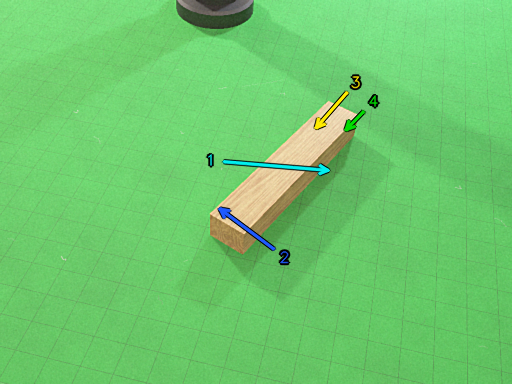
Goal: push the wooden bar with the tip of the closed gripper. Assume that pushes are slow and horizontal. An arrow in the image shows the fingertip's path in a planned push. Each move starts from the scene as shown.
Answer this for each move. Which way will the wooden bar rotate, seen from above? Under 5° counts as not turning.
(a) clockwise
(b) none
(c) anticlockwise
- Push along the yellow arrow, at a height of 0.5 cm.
b
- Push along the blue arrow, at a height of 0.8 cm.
a
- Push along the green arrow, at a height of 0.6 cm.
b
